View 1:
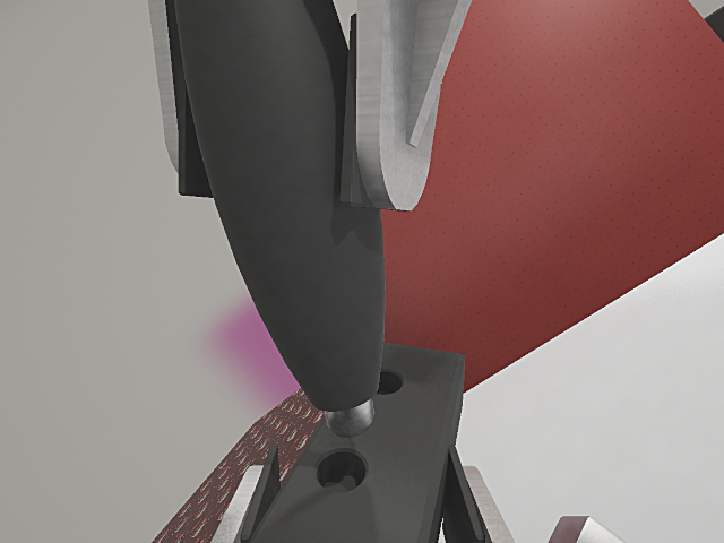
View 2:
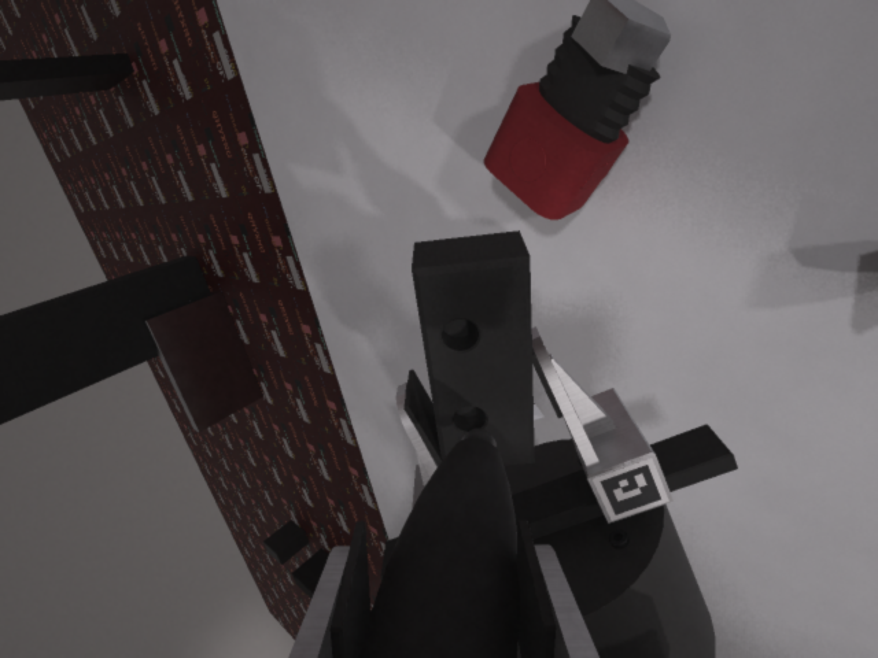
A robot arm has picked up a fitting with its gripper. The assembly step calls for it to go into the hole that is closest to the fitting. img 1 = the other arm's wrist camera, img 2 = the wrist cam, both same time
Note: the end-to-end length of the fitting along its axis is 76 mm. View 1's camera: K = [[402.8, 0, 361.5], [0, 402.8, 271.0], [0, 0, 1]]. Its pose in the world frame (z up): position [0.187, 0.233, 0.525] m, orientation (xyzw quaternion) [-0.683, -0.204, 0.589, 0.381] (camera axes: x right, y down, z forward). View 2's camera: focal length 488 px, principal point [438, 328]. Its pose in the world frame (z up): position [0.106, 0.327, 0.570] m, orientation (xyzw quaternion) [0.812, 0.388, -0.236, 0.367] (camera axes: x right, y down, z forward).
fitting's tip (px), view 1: [352, 424]
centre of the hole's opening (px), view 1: [341, 469]
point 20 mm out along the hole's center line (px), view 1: [332, 366]
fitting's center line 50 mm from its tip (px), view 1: [274, 90]
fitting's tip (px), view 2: [479, 439]
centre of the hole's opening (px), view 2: [469, 420]
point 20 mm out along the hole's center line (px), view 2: [475, 485]
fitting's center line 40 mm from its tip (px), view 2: [447, 608]
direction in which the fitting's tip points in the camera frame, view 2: [0.20, -0.45, 0.87]
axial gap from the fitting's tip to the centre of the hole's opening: 8.3 mm
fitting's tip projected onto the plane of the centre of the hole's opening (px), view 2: [477, 414]
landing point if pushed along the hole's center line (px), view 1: [355, 464]
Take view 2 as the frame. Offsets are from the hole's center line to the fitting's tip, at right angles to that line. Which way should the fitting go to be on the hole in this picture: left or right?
left
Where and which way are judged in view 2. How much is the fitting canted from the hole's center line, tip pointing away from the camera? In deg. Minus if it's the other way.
5
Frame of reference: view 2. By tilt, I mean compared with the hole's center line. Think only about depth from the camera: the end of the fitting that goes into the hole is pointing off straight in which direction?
Away from the camera
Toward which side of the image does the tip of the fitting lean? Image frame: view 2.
Right
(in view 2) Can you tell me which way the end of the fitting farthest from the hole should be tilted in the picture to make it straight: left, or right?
Right
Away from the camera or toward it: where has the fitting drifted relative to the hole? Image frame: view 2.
Toward it
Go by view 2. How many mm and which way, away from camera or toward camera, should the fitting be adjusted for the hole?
1.5 mm away from the camera.
